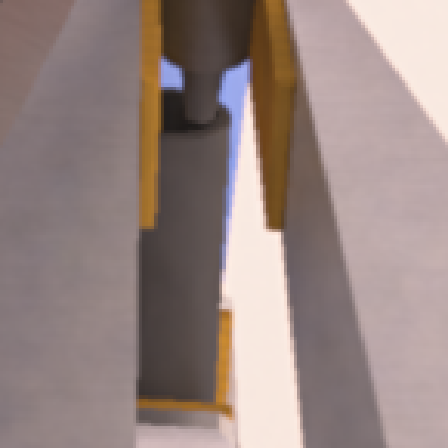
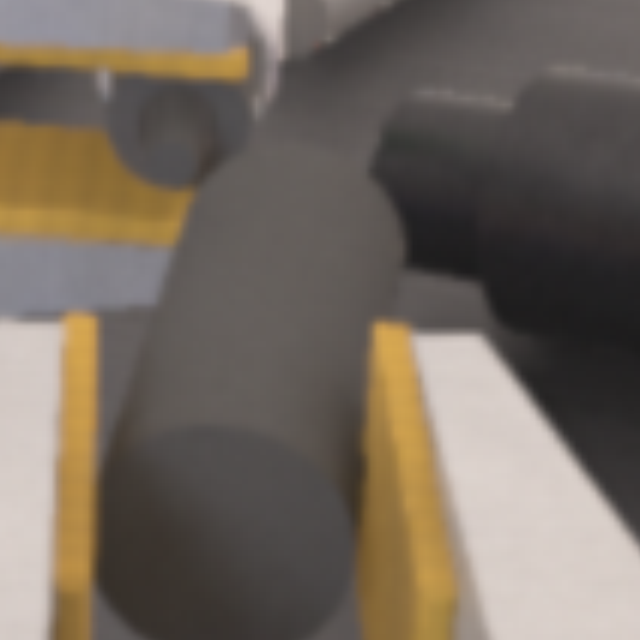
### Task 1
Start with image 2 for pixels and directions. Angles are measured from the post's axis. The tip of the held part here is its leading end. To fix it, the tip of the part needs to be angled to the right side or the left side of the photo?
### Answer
It needs to be angled to the left side.

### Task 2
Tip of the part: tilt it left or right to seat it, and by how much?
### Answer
Left by 4°

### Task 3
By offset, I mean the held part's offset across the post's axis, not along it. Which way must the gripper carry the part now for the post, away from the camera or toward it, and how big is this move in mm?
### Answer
Toward the camera, 3.5 mm.

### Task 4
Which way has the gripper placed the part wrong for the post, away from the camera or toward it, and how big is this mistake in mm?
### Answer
Away from the camera, 3.5 mm.

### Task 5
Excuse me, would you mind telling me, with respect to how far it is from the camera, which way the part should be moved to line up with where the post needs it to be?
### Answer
Nearer the camera

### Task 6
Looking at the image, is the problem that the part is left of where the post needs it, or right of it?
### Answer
It's right of it.
